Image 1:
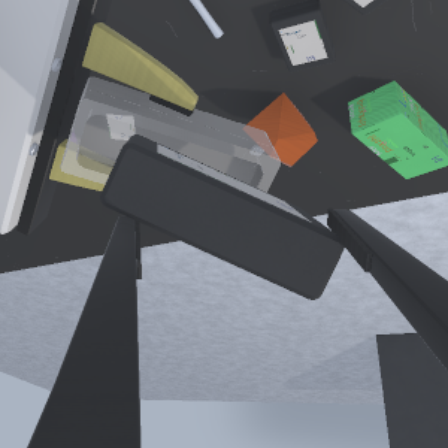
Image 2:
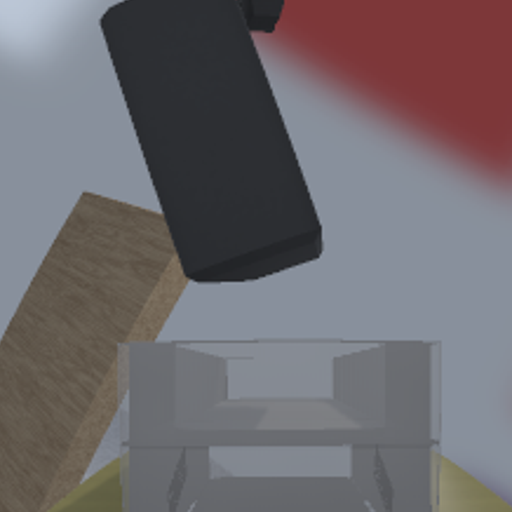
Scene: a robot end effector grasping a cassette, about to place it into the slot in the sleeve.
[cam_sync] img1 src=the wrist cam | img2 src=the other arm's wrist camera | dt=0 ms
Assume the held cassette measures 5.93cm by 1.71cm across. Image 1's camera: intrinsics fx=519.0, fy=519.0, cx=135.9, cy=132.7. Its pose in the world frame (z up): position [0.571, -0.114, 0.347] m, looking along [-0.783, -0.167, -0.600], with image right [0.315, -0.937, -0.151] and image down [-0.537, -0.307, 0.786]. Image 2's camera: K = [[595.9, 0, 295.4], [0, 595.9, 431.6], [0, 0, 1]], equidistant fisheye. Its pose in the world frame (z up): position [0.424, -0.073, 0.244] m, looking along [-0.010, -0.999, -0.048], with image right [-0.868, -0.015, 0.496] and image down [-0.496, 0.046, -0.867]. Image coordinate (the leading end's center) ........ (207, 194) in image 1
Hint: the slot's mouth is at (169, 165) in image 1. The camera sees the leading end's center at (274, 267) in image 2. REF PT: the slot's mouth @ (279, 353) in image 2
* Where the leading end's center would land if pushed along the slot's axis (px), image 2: (274, 355)
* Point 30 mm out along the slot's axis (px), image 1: (173, 213)

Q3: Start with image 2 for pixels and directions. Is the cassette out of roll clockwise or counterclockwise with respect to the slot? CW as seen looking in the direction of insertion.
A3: Clockwise
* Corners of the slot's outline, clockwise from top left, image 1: (89, 111), (267, 166), (243, 215), (73, 164)
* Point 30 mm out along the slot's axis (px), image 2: (280, 152)
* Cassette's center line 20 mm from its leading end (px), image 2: (235, 154)
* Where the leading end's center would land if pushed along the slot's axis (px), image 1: (203, 173)

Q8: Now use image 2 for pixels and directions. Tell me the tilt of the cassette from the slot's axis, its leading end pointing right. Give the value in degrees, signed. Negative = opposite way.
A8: 19

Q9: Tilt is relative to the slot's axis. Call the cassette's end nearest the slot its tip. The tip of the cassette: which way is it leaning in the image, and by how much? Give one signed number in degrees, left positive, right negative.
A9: -19°

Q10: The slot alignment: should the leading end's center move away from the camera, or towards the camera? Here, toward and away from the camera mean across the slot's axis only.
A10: Towards

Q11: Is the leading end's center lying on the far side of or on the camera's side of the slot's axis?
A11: Far side

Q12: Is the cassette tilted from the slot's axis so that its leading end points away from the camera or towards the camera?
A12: Away
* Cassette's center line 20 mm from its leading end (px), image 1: (214, 207)

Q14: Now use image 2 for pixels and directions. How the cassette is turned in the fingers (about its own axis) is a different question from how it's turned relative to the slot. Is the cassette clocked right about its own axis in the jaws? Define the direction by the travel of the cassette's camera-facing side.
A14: No

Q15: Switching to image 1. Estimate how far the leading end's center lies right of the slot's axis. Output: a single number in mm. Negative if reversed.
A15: 10.8
